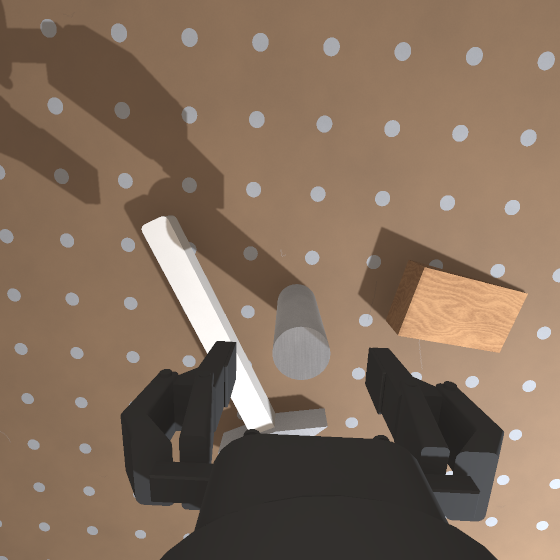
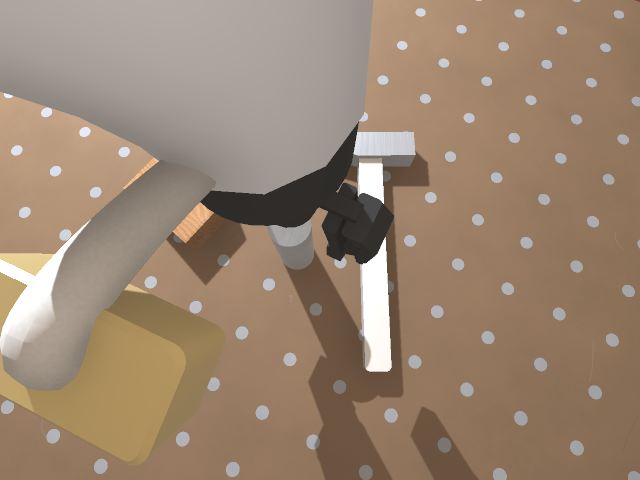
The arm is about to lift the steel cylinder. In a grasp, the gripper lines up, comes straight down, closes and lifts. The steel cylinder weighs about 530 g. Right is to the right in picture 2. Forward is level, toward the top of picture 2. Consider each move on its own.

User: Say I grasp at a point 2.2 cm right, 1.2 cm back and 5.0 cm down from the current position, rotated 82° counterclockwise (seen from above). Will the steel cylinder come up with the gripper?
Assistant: No.

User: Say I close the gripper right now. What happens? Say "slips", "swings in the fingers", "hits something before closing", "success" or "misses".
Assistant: misses

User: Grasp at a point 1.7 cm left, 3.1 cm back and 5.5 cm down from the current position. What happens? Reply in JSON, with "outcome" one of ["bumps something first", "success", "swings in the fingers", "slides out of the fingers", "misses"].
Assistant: {"outcome": "misses"}

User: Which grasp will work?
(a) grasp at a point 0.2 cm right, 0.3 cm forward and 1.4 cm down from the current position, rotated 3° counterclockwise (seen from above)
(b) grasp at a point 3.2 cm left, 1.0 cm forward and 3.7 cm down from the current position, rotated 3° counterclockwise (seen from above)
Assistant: (a)
